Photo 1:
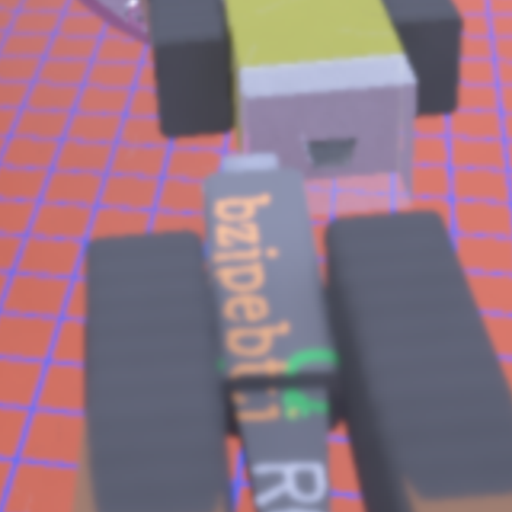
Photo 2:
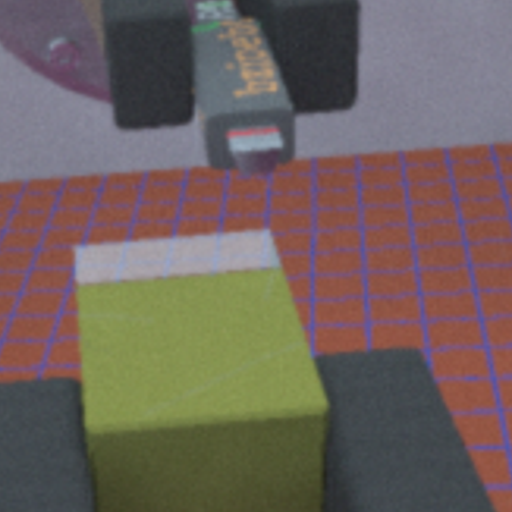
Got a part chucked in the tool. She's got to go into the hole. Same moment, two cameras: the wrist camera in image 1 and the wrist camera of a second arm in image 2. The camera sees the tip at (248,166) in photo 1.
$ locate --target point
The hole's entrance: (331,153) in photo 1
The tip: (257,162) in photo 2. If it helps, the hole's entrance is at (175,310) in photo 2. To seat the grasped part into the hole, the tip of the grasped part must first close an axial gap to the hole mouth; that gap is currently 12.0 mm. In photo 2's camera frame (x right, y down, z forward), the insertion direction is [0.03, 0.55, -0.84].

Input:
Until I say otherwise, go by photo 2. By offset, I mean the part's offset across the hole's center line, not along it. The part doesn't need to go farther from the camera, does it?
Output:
Yes, it does.

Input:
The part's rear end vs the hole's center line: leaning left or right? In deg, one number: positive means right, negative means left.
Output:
1.4
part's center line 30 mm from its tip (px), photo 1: (281,417)
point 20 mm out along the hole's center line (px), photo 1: (368,281)
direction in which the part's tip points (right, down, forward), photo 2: [0.00, 0.54, -0.84]
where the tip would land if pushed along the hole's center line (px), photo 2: (280,227)
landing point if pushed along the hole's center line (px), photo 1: (235,97)

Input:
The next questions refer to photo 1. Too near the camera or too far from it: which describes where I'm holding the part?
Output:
Too near the camera.
